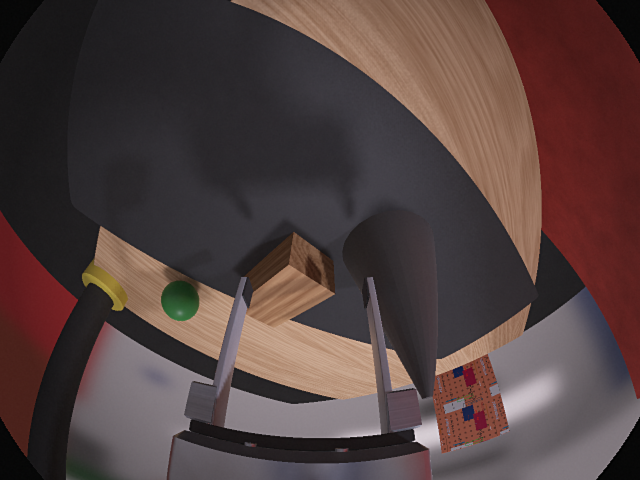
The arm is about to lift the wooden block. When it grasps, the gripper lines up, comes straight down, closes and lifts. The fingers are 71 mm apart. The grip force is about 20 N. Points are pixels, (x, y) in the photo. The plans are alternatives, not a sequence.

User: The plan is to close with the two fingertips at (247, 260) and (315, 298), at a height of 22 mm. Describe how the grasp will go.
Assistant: It's held firmly, and lifts cleanly.

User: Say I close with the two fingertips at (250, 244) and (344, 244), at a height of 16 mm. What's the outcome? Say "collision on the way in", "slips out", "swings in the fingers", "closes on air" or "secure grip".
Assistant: slips out

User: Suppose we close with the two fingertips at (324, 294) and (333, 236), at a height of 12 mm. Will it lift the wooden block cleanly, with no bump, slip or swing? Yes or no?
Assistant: No

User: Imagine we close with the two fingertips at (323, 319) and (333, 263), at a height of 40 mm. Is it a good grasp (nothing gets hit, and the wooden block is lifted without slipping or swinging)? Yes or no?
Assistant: No

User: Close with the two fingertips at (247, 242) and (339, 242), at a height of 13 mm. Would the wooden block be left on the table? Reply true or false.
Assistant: true

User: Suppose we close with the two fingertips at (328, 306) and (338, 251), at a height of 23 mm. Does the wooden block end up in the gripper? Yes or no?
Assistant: No

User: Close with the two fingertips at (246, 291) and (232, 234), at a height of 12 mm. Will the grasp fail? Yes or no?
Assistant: Yes

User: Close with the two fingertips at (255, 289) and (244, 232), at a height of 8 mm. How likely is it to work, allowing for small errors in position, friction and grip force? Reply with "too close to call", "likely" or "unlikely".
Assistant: unlikely

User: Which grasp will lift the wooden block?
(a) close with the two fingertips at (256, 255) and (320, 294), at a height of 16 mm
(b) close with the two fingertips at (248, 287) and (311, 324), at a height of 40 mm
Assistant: (a)

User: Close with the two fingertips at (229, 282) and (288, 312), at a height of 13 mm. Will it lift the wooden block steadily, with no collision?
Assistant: Yes
